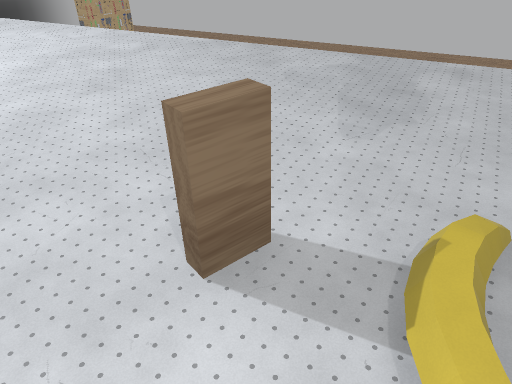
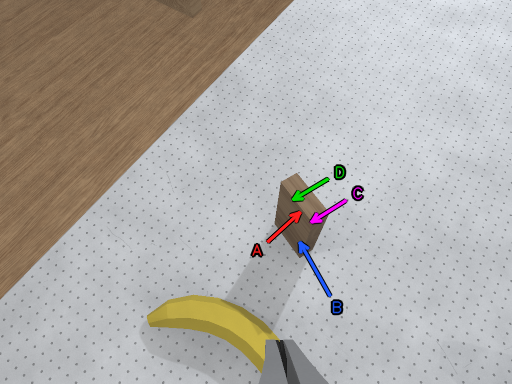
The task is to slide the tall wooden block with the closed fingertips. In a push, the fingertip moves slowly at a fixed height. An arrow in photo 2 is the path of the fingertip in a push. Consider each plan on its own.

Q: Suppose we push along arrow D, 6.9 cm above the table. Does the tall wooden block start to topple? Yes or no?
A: Yes

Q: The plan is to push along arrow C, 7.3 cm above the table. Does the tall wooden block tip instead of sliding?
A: Yes.

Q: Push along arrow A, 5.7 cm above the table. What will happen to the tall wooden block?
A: It starts to tip over.
